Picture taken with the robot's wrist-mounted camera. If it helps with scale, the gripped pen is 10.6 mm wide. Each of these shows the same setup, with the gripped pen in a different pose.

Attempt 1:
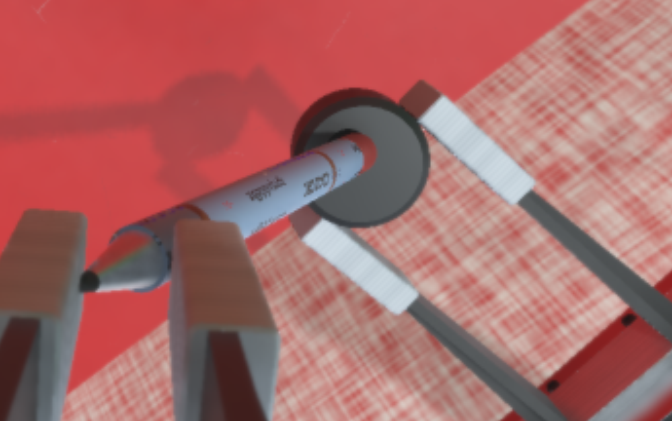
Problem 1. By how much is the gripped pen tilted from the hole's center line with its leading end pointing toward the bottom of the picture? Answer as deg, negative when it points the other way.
1

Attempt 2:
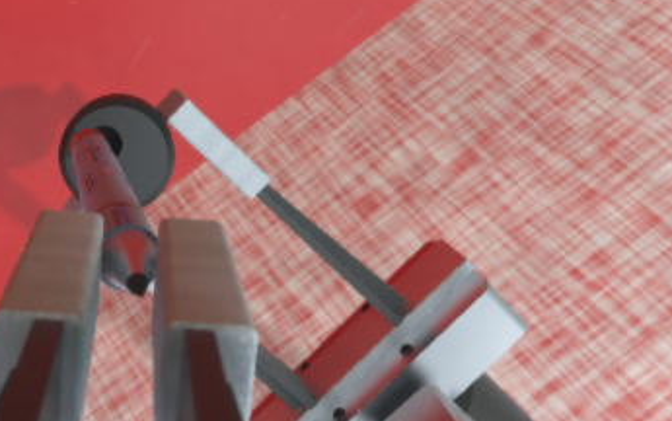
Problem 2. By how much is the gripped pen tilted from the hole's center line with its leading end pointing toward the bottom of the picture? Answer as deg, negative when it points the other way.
-1

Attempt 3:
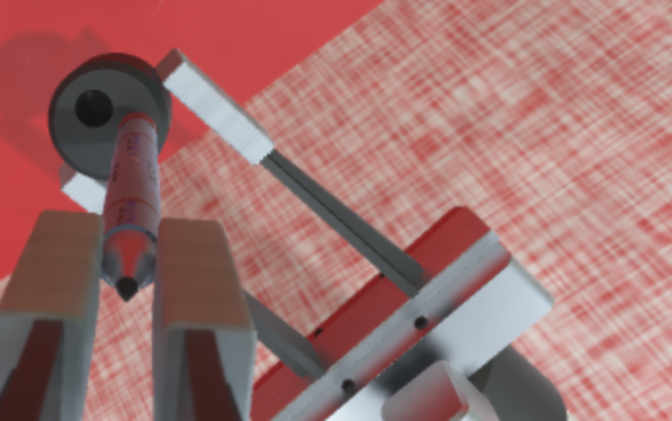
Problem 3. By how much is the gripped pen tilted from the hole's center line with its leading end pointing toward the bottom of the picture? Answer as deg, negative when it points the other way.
2

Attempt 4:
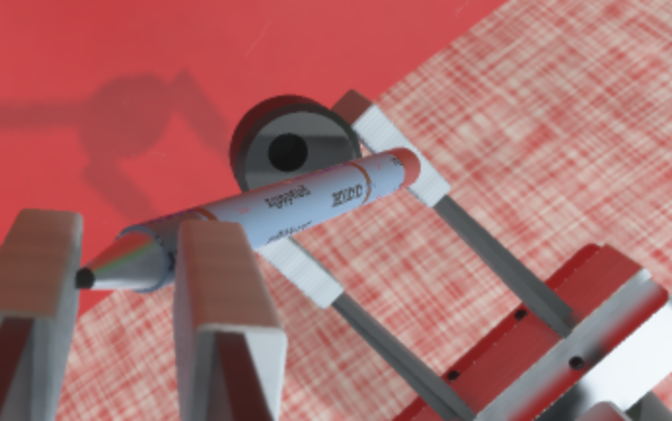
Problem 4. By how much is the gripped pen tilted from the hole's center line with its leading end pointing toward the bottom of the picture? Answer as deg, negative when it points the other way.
2

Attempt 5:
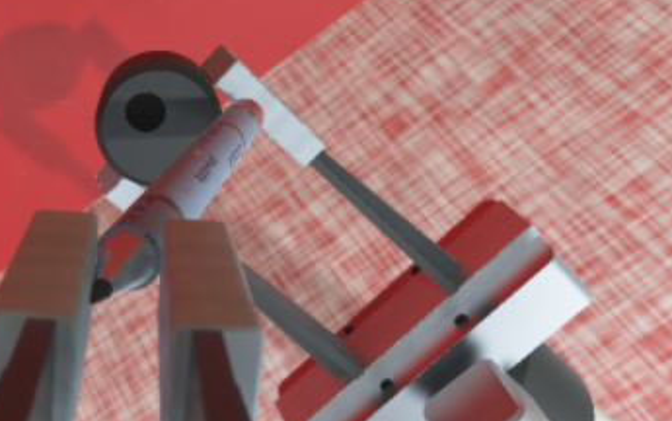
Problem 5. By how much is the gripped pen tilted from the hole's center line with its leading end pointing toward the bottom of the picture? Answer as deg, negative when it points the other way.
1
